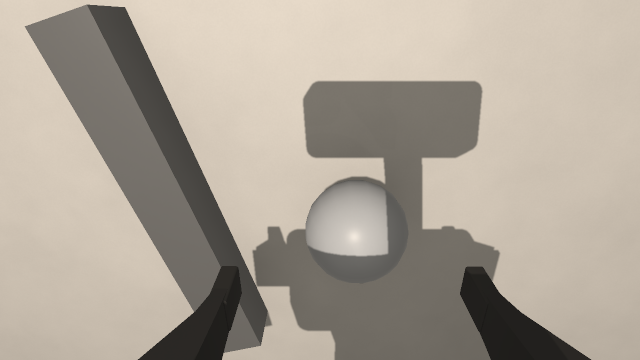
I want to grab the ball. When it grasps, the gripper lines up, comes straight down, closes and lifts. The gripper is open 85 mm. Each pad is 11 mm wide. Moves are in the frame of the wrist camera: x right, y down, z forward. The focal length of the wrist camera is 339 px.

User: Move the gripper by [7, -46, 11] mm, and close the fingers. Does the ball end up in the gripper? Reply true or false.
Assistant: false
